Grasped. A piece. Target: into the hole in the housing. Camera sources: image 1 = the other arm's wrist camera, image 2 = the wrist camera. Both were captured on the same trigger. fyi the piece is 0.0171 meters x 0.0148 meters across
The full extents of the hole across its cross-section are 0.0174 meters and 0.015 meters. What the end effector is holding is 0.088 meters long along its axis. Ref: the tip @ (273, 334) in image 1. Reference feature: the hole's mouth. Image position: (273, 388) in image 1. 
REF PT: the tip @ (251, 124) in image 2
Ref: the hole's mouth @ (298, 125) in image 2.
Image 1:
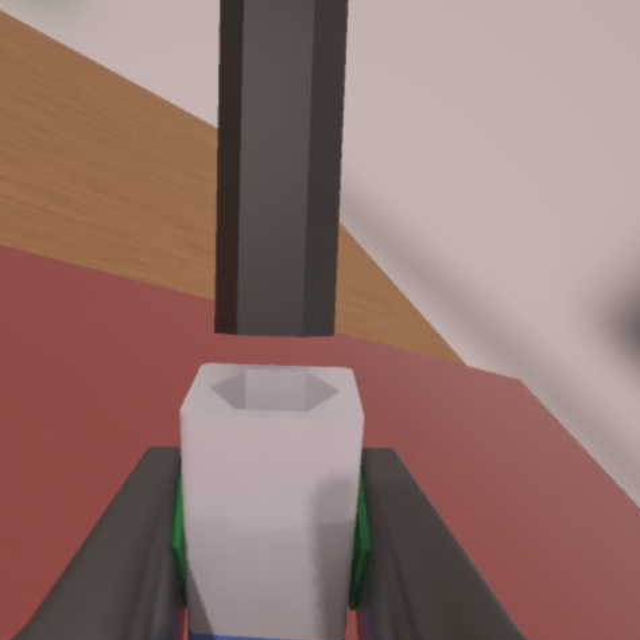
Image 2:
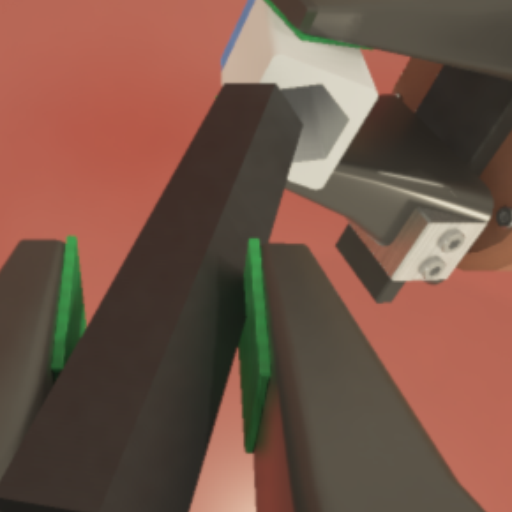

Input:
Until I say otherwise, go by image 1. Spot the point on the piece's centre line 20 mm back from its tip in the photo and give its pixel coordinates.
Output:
(277, 188)

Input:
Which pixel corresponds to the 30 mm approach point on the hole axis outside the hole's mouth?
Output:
(280, 141)

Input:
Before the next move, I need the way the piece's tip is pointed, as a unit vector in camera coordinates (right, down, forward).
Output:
[-0.02, 0.99, 0.14]

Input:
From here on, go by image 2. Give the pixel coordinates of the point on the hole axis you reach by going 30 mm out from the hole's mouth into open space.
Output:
(319, 227)

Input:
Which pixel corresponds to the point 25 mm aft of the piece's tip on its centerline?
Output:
(222, 194)

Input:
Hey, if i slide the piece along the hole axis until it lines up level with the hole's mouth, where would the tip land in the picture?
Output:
(250, 110)

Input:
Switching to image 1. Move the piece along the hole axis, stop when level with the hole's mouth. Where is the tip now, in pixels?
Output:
(272, 366)

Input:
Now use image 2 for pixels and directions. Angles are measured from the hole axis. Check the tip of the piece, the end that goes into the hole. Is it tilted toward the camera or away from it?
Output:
Away from it

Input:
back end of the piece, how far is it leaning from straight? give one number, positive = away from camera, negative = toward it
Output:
-7°

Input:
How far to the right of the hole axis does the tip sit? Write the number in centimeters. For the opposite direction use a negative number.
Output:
-0.78

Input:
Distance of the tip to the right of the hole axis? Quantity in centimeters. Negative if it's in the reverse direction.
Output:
-0.78

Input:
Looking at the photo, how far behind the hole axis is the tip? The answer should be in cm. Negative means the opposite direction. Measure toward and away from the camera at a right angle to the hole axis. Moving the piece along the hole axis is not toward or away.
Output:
-0.45

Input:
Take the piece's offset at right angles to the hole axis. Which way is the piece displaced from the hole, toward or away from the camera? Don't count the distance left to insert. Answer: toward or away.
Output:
toward

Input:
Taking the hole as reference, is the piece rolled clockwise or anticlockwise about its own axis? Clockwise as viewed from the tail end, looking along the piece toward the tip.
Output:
Clockwise

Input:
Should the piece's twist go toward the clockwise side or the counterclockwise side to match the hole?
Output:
counterclockwise

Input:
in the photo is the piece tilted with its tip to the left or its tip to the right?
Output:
right

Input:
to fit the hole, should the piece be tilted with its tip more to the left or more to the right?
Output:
left

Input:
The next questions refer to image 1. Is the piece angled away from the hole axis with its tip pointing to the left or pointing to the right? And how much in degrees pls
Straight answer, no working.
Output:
0°

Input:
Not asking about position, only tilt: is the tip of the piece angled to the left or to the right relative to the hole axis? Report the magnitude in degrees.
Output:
0°
